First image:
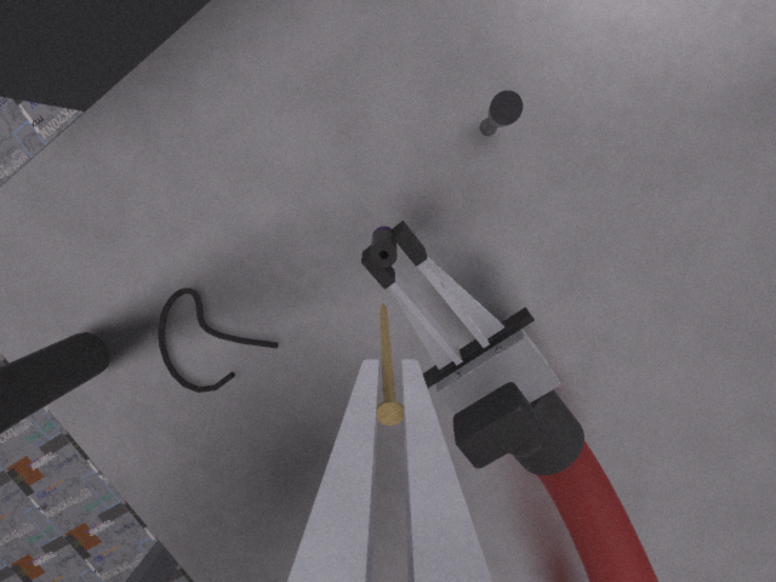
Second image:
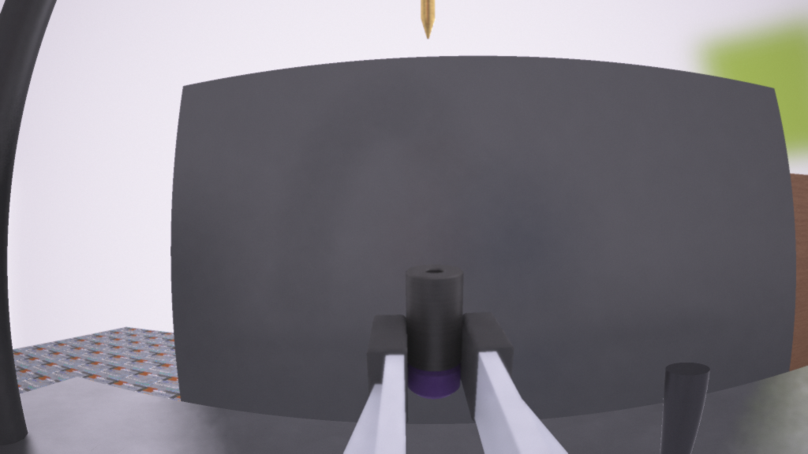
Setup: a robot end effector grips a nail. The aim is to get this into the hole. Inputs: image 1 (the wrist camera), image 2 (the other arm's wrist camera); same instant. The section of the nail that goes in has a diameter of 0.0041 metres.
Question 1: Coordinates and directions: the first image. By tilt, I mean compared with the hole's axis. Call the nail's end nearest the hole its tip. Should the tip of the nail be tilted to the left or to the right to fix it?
The tip should be tilted to the right.
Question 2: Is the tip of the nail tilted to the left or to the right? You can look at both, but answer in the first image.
The tip is tilted to the left.
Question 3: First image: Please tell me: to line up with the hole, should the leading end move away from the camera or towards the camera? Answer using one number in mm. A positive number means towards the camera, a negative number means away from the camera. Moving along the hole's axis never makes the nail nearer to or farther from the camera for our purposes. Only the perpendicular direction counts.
2
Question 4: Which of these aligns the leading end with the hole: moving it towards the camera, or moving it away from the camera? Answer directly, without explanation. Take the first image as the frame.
Towards
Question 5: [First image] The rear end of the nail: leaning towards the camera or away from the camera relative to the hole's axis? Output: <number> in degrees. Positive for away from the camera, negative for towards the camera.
1
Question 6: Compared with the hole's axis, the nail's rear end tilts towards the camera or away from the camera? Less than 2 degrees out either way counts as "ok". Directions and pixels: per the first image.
ok
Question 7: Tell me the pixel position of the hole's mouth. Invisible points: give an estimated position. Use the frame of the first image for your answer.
[383, 255]
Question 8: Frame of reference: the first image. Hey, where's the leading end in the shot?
[383, 303]
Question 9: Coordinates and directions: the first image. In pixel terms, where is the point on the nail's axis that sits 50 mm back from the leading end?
[387, 366]
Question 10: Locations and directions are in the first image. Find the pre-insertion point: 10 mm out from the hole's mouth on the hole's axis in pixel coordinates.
[383, 260]
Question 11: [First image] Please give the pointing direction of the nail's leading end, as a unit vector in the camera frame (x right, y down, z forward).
[-0.05, -0.43, 0.90]
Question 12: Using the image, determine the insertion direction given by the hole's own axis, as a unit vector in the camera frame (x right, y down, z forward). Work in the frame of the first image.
[-0.01, -0.41, 0.91]
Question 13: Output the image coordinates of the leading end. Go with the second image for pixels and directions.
[428, 38]
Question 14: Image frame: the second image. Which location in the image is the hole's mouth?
[434, 270]
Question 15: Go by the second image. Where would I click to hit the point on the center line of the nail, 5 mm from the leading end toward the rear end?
[427, 22]
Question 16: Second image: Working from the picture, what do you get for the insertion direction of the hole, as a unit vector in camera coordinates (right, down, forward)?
[0.01, 0.99, 0.14]
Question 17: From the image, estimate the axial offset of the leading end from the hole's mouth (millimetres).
64 mm
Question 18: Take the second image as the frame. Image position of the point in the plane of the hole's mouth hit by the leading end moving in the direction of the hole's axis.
[431, 271]
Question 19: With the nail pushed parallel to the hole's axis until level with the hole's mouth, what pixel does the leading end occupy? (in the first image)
[383, 257]
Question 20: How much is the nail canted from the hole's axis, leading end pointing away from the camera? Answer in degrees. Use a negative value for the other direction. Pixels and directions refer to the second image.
2
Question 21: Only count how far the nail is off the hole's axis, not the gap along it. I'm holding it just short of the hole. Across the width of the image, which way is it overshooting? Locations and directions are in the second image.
To the left.
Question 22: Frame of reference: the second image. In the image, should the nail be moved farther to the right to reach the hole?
Yes
